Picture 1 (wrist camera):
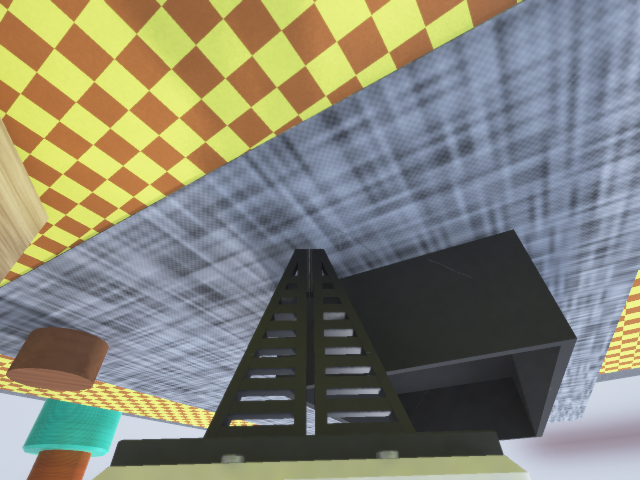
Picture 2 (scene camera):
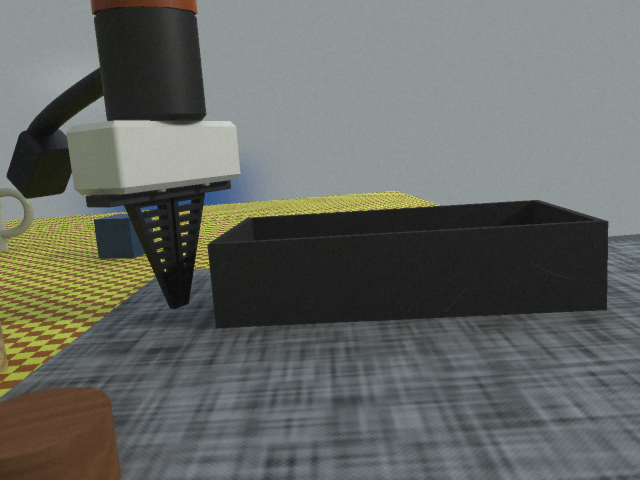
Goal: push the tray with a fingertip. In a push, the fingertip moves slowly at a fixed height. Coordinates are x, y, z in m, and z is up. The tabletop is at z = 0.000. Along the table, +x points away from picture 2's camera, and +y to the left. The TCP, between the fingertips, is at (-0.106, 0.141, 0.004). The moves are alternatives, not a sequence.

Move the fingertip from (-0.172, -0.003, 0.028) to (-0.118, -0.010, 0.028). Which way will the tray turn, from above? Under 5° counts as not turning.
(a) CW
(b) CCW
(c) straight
b

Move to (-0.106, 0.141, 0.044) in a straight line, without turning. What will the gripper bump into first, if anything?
Nothing

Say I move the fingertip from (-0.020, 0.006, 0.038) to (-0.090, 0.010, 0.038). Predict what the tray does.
It slides along with almost no turn.
